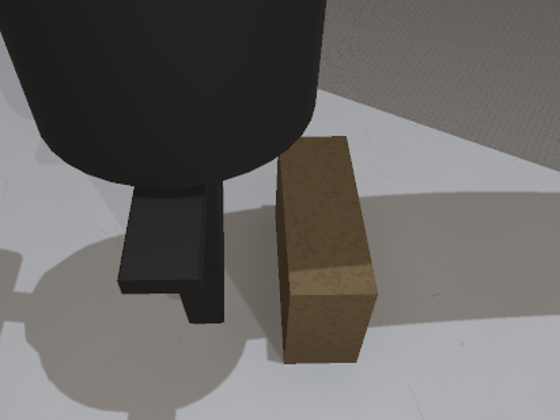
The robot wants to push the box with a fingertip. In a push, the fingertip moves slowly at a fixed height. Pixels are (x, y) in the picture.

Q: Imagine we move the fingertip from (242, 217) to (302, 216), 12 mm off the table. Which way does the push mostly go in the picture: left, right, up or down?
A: right

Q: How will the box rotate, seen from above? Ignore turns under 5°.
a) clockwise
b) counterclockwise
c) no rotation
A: a
